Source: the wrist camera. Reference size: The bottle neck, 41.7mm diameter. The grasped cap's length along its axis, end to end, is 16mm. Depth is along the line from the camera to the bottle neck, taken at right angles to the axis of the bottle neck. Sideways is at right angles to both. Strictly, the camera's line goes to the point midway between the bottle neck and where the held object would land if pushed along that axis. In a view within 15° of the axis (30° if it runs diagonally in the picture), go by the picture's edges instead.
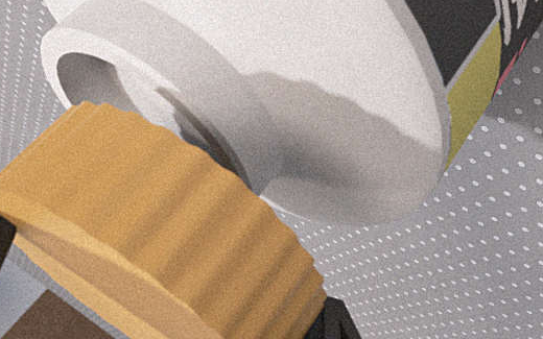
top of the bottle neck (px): (143, 135)
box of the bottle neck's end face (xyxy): [41, 36, 244, 216]
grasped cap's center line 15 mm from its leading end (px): (129, 295)
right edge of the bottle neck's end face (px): (237, 213)
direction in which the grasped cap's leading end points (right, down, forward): [0.49, -0.71, 0.50]
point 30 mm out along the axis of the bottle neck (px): (2, 279)
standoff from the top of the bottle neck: 7.3 mm
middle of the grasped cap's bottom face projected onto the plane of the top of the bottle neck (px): (224, 184)

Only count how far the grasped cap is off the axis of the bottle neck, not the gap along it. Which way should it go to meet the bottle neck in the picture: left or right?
Left

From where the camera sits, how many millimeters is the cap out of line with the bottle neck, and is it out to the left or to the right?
14.7 mm, to the right
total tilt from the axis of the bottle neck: 0 deg
